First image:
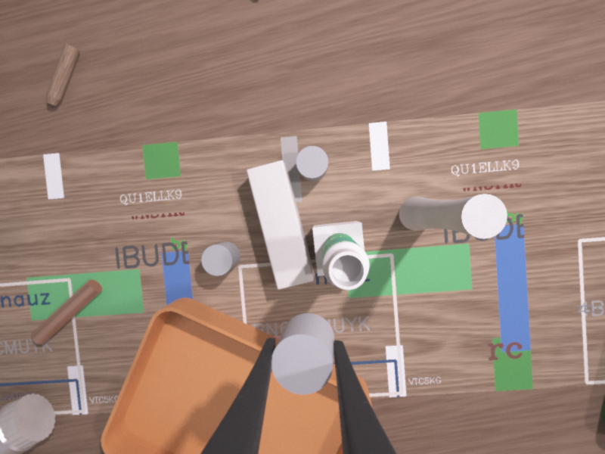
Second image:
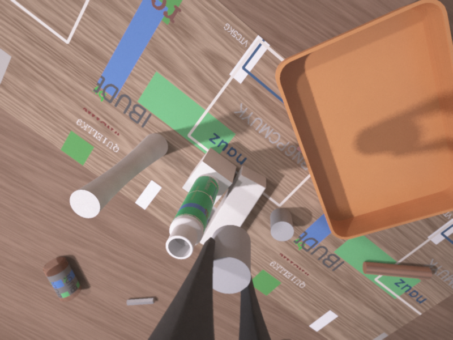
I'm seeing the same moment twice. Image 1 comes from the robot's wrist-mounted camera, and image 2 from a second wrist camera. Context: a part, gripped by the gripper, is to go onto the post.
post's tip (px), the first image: (347, 270)
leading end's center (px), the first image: (308, 338)
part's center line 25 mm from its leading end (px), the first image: (302, 361)
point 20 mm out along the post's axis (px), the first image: (350, 278)
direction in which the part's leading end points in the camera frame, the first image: [0.10, -0.07, 0.99]
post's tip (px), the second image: (179, 247)
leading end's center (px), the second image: (231, 241)
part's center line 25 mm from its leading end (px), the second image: (228, 271)
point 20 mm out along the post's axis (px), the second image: (169, 269)
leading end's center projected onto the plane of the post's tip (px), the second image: (231, 237)
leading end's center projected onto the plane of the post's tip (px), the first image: (308, 335)
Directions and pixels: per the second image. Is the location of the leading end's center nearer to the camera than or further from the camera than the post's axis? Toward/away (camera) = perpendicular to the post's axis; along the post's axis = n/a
nearer
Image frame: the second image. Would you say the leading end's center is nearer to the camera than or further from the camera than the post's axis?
nearer
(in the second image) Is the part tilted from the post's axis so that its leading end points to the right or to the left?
left
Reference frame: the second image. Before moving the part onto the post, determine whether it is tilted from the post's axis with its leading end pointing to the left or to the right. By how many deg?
left, 3°
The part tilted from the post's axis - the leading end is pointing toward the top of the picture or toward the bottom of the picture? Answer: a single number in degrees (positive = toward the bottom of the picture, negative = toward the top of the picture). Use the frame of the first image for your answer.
-1
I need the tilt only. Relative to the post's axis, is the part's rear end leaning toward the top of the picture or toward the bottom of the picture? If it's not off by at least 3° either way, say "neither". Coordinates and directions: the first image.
neither
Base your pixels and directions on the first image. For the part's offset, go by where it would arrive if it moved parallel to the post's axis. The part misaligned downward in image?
Yes
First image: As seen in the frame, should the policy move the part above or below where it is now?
Above
